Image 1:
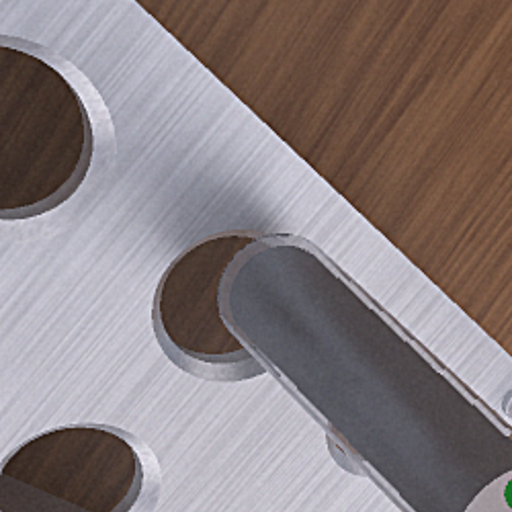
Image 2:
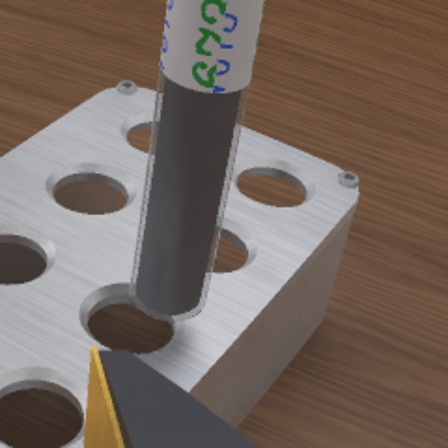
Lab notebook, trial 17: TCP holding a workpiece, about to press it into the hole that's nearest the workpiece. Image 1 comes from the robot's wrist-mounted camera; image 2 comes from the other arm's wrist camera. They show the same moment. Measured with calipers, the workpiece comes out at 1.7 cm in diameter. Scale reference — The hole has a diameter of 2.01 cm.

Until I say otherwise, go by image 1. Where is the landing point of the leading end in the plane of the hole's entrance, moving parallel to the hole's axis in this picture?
[249, 263]
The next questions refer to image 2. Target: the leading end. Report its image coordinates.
[167, 297]
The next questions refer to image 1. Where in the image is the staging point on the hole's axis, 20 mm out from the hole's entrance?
[305, 383]
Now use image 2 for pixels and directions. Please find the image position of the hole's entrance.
[132, 317]
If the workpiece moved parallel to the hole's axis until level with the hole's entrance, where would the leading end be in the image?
[163, 321]
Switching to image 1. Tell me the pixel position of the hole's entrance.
[237, 308]
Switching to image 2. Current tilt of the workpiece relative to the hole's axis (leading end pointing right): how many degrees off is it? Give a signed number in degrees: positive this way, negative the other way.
-0.8
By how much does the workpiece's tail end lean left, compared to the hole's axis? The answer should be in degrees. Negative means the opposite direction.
-0.8
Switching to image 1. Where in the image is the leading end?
[274, 289]
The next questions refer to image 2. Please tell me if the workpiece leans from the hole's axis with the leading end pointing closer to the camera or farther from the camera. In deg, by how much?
farther, 0.9°
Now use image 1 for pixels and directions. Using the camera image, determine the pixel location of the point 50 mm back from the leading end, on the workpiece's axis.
[480, 492]
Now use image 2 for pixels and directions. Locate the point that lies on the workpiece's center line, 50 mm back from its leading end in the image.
[200, 101]
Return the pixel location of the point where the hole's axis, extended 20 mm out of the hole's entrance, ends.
[141, 246]
